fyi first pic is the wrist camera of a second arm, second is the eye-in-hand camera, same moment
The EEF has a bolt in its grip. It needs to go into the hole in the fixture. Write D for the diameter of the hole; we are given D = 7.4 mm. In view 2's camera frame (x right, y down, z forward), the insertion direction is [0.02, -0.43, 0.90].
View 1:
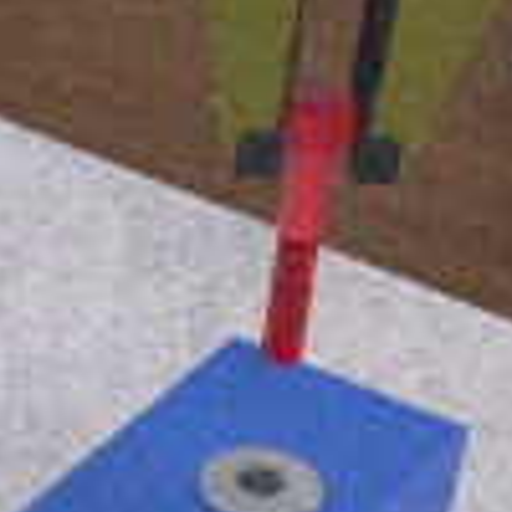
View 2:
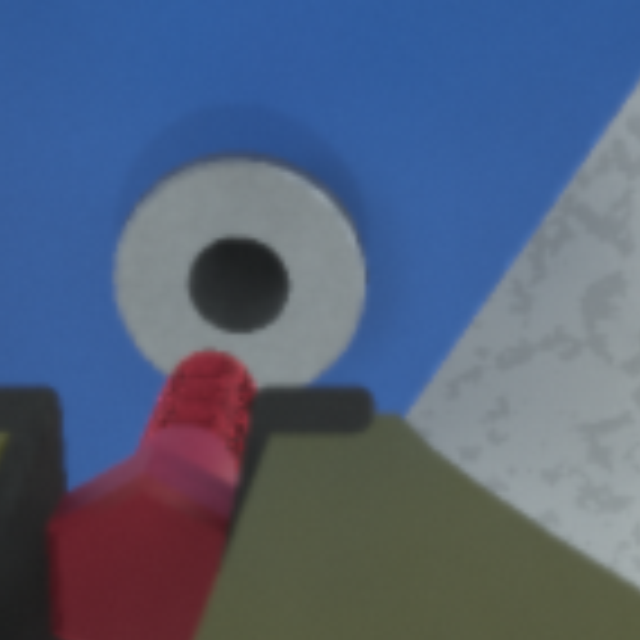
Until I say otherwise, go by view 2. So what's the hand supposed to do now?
Tilt the bolt's rear end 7° away from the viewer, pivoting on its tip. Then slide it straight in.
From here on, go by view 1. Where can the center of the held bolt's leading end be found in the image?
(280, 358)
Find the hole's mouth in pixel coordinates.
(261, 481)
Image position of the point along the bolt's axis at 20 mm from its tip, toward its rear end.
(301, 219)
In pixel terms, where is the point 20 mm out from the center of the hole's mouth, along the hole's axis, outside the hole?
(280, 361)
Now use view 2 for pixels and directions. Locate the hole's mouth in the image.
(238, 285)
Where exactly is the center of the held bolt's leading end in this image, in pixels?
(211, 394)
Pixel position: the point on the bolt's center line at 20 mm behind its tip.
(180, 485)
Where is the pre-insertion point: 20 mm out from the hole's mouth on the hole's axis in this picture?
(214, 385)
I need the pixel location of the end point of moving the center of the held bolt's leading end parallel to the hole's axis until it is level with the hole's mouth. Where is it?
(236, 289)
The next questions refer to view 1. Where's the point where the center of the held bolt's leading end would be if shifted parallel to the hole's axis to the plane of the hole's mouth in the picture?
(260, 482)
